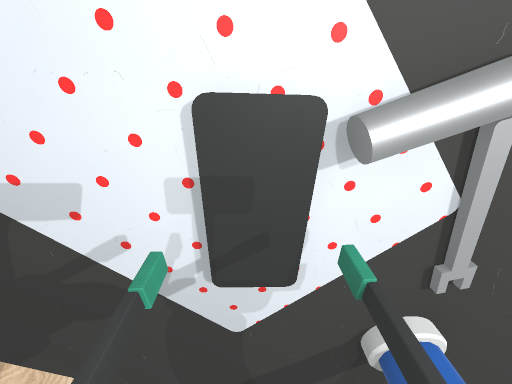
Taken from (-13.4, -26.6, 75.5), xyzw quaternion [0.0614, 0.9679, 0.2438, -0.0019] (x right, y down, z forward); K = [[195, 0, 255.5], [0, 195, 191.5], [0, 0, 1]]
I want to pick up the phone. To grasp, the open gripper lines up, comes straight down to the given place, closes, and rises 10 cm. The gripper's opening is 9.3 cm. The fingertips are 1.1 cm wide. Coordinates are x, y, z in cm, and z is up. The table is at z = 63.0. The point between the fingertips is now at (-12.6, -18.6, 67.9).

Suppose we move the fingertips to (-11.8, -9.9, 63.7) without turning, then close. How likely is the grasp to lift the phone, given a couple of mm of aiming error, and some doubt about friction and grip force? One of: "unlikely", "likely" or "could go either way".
unlikely

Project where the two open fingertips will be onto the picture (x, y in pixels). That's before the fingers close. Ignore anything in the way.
(206, 292) and (305, 288)

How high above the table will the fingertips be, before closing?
0.7 cm

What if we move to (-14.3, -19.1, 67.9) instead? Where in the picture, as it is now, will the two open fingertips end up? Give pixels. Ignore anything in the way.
(194, 250) and (371, 244)

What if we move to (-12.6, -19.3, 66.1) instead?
(173, 227) and (327, 222)
